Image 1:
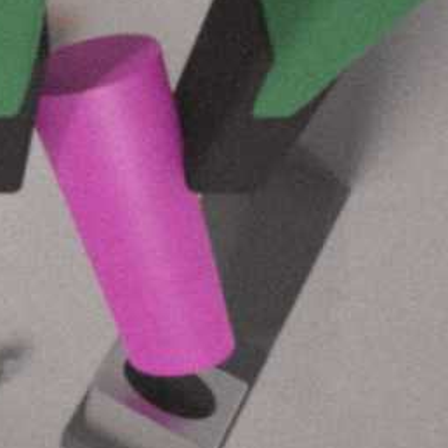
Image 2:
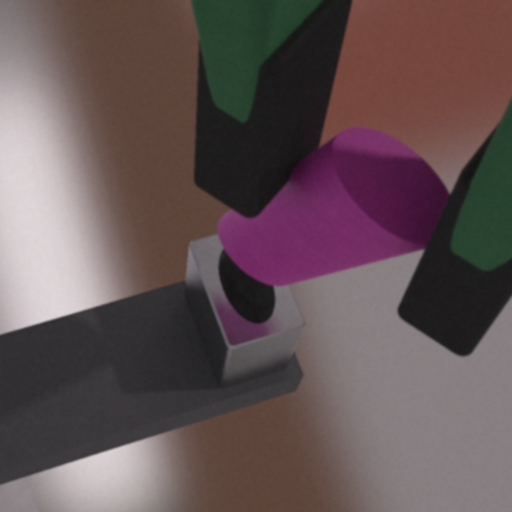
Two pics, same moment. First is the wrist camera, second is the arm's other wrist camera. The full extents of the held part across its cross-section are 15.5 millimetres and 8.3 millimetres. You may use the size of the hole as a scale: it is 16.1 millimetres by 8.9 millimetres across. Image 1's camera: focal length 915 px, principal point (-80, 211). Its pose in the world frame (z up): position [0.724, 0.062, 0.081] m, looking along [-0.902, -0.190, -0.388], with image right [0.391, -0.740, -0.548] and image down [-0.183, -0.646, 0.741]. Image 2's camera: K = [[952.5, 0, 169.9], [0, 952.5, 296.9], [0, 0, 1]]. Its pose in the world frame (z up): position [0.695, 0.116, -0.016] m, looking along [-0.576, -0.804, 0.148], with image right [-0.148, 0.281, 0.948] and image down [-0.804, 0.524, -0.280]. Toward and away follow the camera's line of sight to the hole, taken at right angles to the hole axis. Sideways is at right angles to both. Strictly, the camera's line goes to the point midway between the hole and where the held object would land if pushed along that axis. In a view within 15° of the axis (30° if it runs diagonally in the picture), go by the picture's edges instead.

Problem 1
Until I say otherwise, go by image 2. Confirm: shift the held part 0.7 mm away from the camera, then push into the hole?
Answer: No. Swing the held part's tail end 12° left and 18° away from the camera, pivoting on its leading end. Twist it 33° clockwise, as seen from its tail end. Then make that move, and push it straight in.
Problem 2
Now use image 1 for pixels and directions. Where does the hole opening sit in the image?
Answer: (169, 386)
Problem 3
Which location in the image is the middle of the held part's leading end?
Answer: (181, 350)
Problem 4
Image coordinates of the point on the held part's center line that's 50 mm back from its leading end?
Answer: (105, 121)
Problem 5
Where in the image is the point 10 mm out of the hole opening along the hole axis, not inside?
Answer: (180, 364)
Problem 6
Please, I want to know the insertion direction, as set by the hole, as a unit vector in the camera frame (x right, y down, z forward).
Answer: [0.07, 0.50, 0.86]
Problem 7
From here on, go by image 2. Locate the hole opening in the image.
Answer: (246, 282)
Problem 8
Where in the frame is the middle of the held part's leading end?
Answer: (257, 249)
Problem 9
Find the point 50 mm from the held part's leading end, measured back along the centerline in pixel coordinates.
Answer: (364, 200)
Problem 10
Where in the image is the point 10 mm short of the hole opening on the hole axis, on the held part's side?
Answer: (252, 257)
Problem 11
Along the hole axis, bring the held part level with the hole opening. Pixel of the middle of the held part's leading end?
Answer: (247, 286)
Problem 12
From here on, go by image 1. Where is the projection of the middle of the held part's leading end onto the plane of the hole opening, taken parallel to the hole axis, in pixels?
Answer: (165, 383)
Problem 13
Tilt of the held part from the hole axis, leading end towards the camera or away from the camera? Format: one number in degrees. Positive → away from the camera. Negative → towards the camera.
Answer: 0
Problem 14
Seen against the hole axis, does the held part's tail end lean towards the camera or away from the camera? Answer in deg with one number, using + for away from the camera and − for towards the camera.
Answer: 0
